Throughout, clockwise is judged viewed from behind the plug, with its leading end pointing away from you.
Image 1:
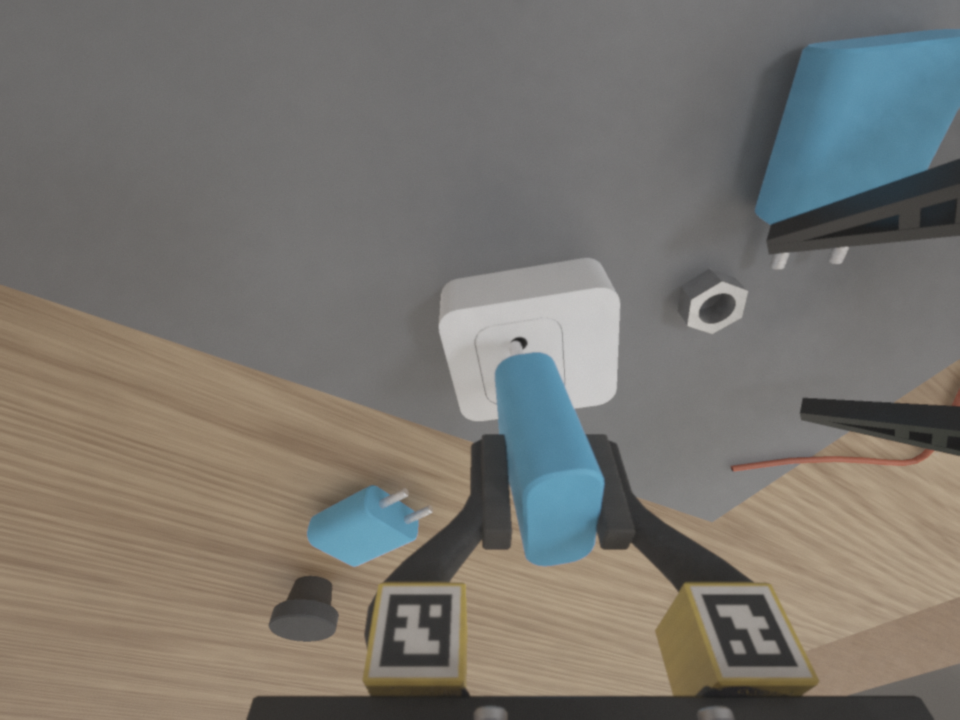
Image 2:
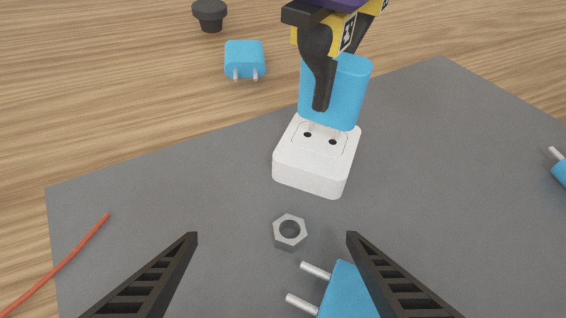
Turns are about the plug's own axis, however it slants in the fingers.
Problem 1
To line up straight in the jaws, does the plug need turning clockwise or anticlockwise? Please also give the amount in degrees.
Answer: 5° clockwise
